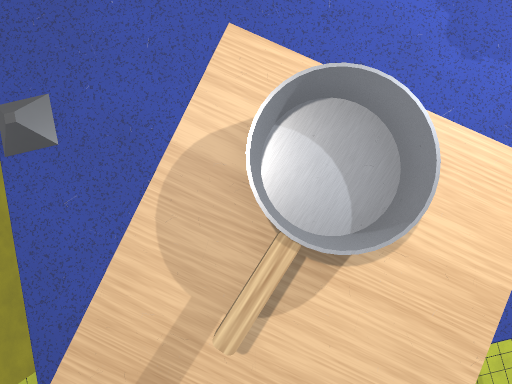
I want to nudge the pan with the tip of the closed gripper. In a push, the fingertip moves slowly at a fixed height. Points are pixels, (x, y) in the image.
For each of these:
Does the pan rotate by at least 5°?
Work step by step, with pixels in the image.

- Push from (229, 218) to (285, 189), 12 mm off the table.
Center of mass: (330, 168)
Looking along the push, its line passes 3 mm left of the center of mass.
That leaves almost no lever to turn it.
Answer: No.
